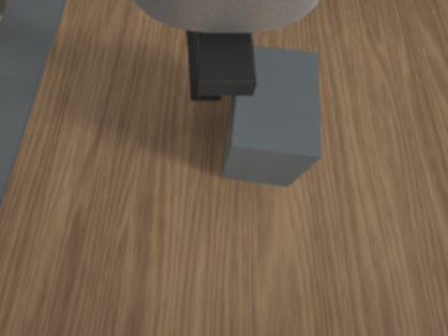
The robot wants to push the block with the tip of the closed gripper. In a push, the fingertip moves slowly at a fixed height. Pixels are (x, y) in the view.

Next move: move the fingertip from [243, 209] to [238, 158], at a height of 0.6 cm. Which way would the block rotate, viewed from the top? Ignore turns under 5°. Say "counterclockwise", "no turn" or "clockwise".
clockwise
